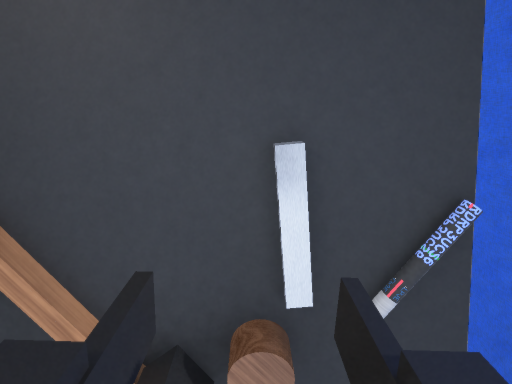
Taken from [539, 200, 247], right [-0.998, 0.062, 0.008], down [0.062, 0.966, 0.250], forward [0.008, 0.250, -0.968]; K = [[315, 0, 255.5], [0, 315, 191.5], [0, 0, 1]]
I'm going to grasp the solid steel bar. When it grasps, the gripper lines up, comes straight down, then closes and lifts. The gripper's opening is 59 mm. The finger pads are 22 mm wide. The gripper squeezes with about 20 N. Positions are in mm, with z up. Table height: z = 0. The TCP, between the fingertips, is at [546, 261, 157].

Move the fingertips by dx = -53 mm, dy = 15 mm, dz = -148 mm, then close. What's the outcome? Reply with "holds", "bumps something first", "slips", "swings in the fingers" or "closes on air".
bumps something first

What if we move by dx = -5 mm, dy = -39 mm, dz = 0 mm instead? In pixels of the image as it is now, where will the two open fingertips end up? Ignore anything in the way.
[153, 182] and [355, 189]

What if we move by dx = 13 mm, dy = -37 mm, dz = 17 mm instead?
[59, 211] and [302, 219]
